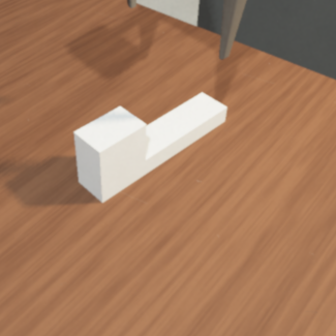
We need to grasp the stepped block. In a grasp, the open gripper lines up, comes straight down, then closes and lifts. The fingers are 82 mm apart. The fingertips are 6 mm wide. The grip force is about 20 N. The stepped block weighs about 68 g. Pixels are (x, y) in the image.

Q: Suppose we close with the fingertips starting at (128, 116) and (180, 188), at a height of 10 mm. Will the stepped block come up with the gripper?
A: Yes
